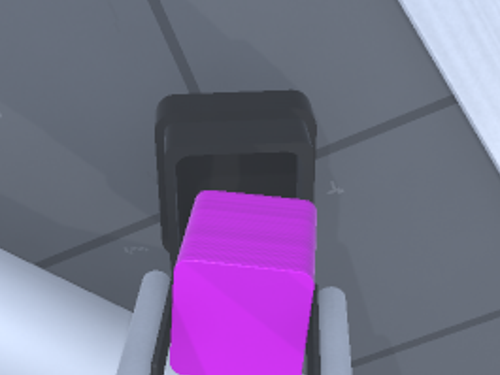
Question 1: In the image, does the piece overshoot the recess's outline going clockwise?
Yes.
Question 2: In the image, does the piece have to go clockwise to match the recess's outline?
No.
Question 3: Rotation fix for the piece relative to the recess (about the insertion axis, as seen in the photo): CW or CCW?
CCW
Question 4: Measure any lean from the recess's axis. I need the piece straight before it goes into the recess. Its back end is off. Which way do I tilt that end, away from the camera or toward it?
Away from the camera.
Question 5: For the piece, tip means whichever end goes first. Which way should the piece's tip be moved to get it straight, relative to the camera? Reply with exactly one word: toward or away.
toward
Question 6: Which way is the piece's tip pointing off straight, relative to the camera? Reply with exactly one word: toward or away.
away
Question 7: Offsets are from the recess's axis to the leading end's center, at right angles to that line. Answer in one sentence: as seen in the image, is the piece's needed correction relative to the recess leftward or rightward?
Its needed correction is leftward.
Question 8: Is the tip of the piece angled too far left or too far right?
Too far right
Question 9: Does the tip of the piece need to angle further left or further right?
Further left
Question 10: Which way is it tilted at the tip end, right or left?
right
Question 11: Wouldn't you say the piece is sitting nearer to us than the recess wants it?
No
